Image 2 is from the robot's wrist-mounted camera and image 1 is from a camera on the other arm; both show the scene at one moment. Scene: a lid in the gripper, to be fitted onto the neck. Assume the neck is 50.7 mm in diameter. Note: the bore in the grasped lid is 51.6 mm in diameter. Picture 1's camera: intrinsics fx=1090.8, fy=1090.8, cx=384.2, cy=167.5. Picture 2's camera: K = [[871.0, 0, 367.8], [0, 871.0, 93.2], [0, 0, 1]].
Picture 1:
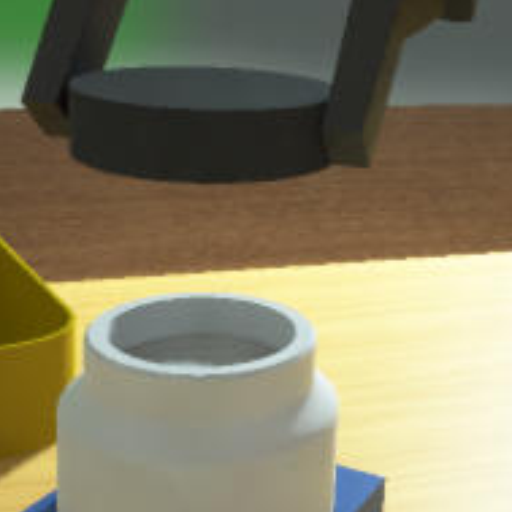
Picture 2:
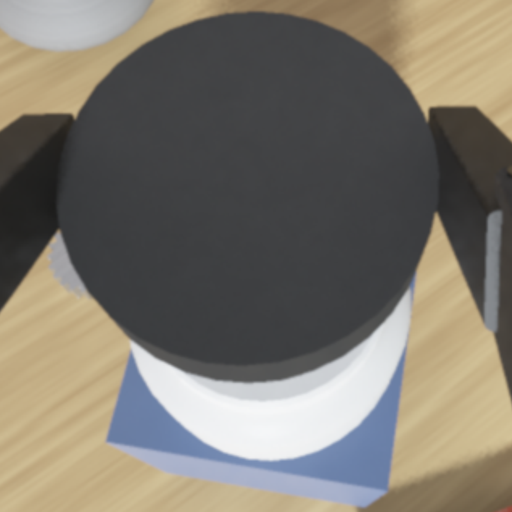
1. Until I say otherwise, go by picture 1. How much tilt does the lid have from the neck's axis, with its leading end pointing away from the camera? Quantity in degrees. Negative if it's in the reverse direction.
0.2
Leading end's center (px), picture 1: (205, 151)
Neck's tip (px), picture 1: (202, 329)
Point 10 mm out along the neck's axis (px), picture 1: (203, 286)
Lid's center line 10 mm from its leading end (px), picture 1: (206, 105)
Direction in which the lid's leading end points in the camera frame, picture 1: [-0.06, 0.97, 0.23]
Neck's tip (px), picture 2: (267, 275)
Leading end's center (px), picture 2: (256, 204)
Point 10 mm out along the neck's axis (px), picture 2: (265, 261)
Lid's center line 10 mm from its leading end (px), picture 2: (252, 181)
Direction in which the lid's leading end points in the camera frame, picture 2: [-0.06, 0.46, 0.88]
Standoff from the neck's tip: 40 mm
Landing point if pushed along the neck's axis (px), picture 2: (267, 273)
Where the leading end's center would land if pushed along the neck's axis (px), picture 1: (201, 329)
